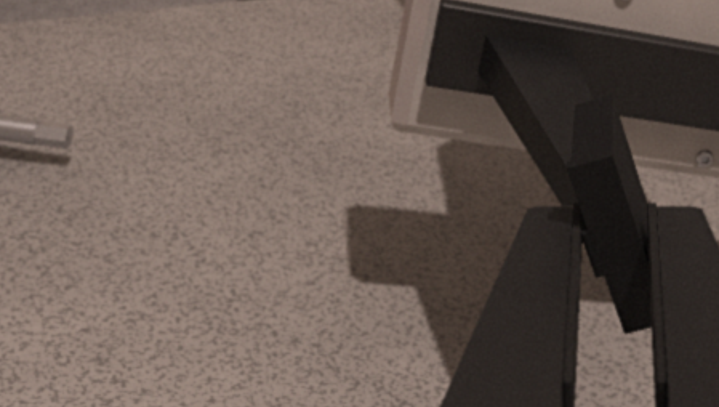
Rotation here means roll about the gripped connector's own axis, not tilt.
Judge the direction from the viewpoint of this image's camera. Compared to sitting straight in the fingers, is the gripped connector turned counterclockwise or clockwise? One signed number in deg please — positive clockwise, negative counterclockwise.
-17
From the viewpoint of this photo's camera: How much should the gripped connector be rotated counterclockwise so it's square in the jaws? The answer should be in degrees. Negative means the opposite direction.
-17
